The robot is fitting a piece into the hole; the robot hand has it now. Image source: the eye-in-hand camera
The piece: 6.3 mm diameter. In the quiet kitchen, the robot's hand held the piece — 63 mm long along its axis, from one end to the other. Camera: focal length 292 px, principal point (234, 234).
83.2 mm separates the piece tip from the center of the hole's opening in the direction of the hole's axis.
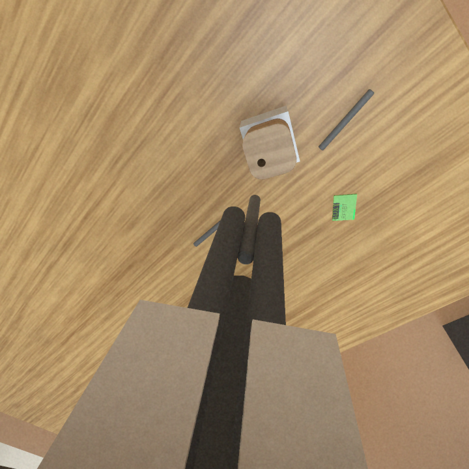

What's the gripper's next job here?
It's lined up and straight, so slide it straight in.

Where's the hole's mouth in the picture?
(261, 162)

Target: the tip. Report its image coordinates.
(255, 199)

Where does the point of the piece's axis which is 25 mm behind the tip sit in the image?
(252, 217)

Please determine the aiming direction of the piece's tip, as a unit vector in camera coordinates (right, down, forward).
[0.12, -0.47, 0.88]

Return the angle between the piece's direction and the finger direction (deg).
0°

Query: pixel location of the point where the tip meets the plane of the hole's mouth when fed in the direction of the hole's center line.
(261, 162)
